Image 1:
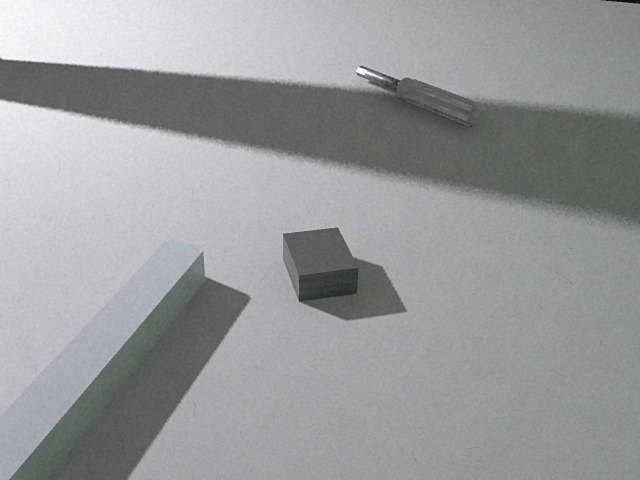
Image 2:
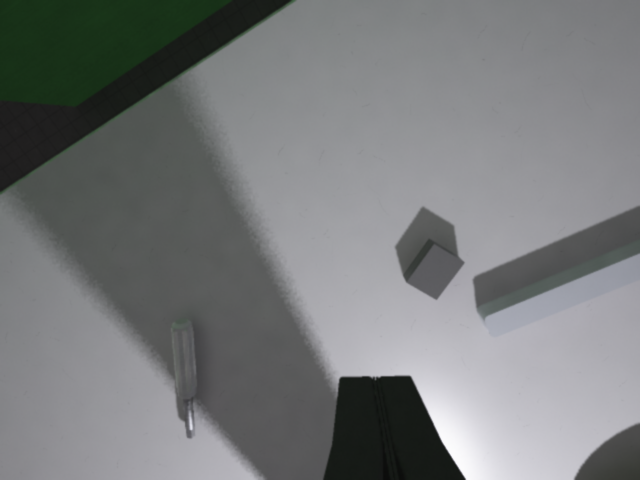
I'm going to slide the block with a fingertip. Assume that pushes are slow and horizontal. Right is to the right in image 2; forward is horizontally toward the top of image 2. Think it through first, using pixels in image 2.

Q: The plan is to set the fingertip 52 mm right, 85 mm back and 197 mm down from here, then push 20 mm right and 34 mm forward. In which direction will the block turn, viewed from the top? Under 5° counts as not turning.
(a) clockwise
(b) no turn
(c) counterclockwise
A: Center of mass: (432, 269)
Path: (406, 324) to (434, 286)
Looking along the push, its line passes 11 mm right of the center of mass.
Pushing on the right turns it counterclockwise.
Answer: c
